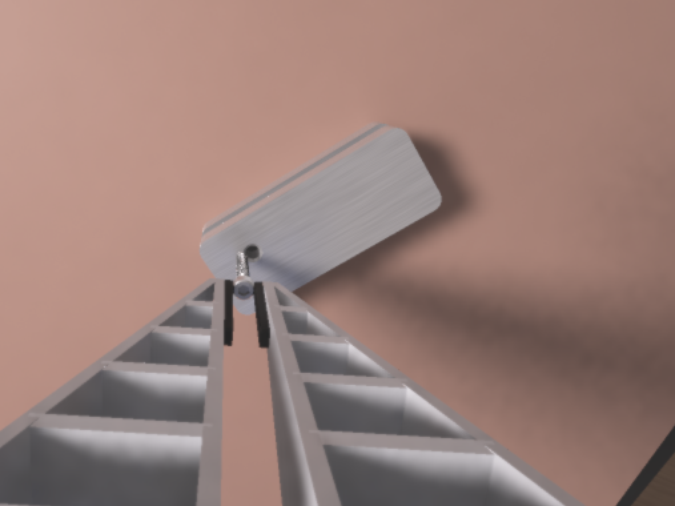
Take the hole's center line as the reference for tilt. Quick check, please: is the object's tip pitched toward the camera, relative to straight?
Yes
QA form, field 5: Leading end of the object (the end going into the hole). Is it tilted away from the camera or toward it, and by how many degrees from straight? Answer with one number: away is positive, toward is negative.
-2°
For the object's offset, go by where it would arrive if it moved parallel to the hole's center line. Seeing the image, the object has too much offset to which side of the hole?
The left
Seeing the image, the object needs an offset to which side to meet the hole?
The right
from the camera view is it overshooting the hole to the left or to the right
to the left
